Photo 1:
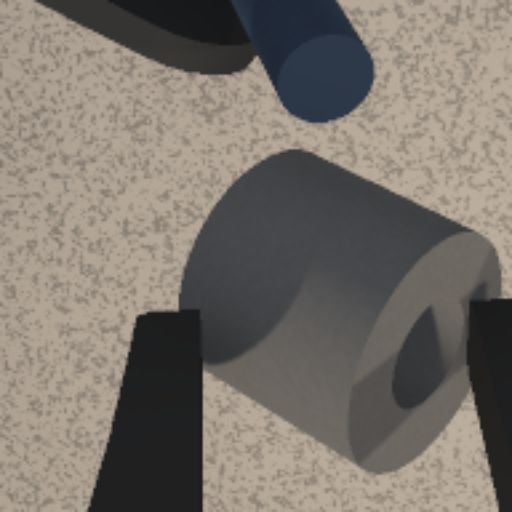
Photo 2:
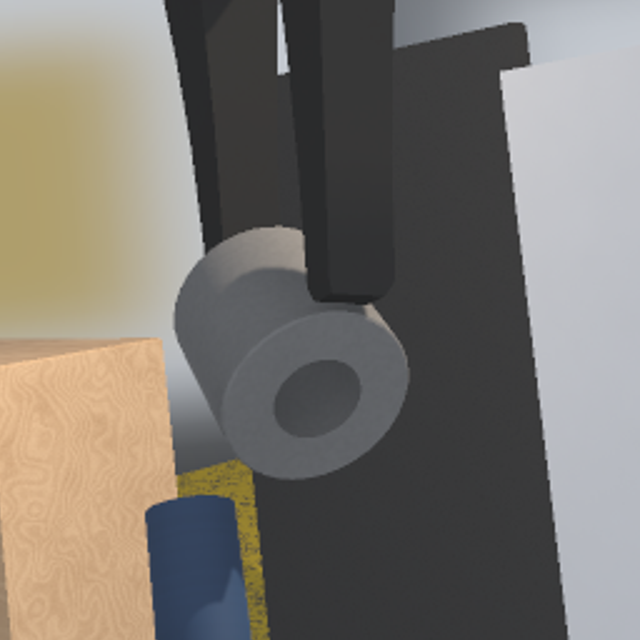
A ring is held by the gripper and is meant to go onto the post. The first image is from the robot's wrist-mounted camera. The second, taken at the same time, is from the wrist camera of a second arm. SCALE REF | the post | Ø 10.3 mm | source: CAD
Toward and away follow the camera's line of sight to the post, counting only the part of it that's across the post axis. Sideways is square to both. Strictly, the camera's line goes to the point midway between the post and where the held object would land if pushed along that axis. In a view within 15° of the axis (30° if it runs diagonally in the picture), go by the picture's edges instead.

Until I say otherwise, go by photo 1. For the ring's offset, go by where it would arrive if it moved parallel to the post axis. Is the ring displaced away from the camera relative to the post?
Yes
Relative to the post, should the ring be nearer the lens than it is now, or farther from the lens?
Nearer
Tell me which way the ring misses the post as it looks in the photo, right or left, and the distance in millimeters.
Left, 14 millimeters
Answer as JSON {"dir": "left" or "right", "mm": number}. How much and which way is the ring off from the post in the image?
{"dir": "left", "mm": 14}
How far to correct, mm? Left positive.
-14 mm
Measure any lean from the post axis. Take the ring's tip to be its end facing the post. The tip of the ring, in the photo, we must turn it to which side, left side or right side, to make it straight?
right
